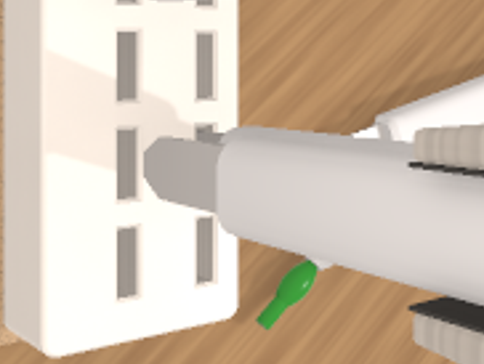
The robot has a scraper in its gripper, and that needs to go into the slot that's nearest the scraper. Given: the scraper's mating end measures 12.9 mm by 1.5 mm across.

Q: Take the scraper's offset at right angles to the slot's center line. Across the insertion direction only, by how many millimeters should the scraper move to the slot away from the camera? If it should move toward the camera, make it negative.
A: +3.5 mm
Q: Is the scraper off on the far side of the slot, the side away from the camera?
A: No
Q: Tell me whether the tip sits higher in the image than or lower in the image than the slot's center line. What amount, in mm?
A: higher, 0.7 mm
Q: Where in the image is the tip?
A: (145, 164)
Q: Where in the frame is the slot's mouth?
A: (128, 164)
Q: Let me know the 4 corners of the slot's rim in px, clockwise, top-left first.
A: (119, 130), (137, 129), (137, 197), (119, 200)
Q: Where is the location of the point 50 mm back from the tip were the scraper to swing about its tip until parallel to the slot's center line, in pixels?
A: (272, 189)
